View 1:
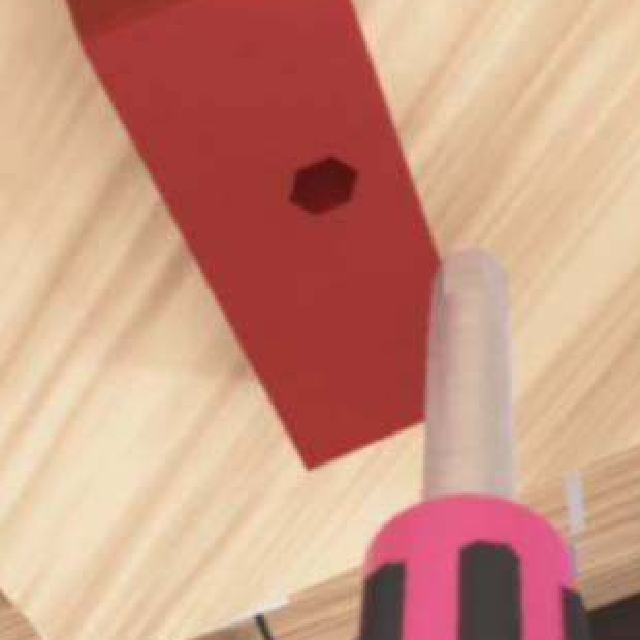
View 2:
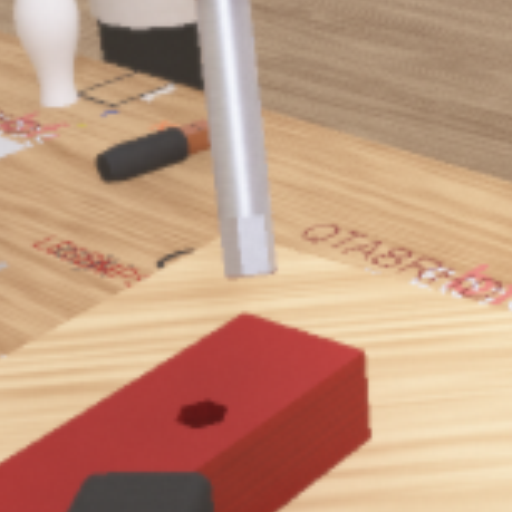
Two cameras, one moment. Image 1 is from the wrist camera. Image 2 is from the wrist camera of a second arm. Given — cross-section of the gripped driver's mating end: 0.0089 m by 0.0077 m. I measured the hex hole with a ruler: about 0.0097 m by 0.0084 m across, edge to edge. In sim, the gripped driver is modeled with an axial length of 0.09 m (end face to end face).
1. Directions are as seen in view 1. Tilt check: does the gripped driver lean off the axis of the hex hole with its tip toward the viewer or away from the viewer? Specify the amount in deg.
Away, 18 deg
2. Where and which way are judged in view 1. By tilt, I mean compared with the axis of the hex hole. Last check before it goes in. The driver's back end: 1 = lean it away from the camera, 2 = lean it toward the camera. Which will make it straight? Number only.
1
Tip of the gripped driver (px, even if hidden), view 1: (470, 275)
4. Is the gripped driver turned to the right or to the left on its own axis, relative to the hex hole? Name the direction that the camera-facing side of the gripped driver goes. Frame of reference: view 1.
Right
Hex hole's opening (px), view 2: (201, 414)
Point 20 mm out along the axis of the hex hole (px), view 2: (189, 313)
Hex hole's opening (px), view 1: (323, 186)
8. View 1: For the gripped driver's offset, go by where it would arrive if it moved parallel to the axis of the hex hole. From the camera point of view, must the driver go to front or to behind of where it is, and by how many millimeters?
To behind, 3.6 mm
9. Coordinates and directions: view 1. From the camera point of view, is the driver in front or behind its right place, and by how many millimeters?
In front, 3.6 mm
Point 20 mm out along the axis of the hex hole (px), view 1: (371, 291)
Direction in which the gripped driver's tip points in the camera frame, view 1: [-0.01, -0.61, 0.79]
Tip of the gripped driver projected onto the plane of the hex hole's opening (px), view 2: (266, 420)
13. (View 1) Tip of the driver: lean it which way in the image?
Left
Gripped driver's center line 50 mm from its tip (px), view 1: (467, 570)
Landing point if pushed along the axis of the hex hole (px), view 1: (394, 128)
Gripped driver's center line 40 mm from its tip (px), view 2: (226, 36)
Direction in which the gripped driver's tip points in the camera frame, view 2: [0.10, 0.99, 0.03]
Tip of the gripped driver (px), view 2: (251, 276)
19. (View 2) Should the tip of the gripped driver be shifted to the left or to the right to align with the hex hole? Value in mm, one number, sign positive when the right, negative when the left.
-10.9
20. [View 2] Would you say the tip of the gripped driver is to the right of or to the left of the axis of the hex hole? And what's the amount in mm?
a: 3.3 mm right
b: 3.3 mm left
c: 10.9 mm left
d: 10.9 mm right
d
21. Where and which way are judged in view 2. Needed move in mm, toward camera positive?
-4.6 mm
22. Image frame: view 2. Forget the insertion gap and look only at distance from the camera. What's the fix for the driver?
Move it away from the camera.
